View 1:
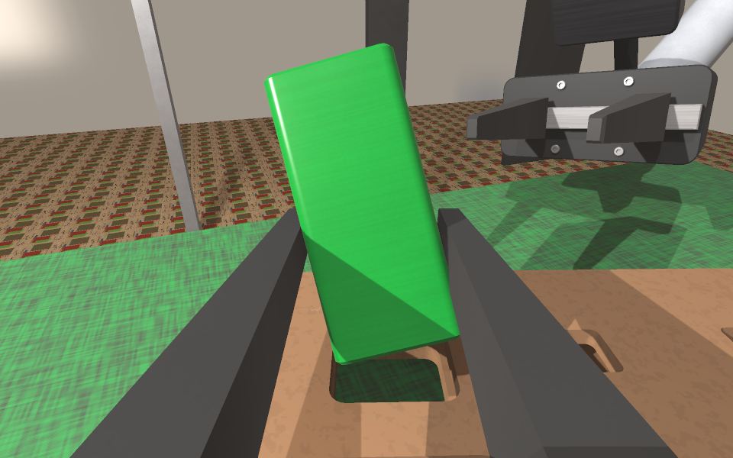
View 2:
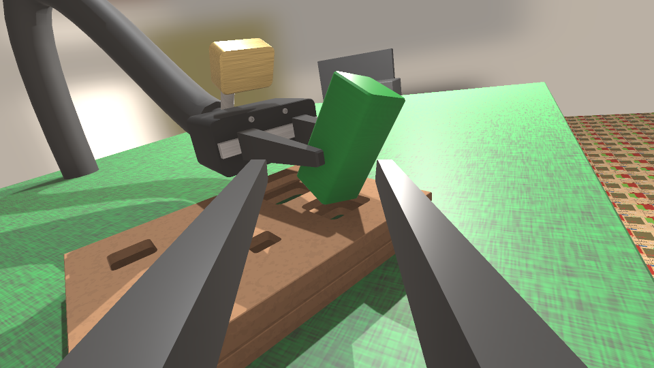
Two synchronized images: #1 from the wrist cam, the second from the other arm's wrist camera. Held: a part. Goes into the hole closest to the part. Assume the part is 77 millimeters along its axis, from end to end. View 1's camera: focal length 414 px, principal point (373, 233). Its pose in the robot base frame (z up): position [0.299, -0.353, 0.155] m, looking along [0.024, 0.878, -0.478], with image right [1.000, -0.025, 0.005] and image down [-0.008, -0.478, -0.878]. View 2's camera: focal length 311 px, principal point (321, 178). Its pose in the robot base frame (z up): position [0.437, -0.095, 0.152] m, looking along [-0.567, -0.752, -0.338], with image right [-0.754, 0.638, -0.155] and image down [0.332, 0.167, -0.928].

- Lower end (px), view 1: (399, 334)
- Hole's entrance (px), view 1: (391, 352)
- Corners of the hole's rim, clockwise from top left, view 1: (335, 314), (440, 313), (463, 400), (327, 403)
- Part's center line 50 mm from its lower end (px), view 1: (358, 171)
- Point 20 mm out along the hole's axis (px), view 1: (393, 302)
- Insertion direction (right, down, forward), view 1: [0.00, 0.88, 0.48]
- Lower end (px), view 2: (326, 187)
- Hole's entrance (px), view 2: (335, 203)
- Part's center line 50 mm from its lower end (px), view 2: (353, 125)
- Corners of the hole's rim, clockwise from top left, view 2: (299, 207), (336, 188), (373, 199), (333, 221)
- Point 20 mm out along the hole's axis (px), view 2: (331, 177)
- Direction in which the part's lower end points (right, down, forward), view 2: [-0.33, 0.81, 0.49]
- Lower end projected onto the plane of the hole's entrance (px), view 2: (329, 202)
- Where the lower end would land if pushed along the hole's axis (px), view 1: (398, 363)
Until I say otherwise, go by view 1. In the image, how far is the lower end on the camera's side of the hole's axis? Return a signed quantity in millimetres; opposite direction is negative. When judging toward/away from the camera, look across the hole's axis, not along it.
+4.7
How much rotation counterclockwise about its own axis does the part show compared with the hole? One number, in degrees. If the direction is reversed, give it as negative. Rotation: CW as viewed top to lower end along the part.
-1
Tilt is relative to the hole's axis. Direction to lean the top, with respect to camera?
Toward the camera.
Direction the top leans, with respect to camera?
Away from the camera.
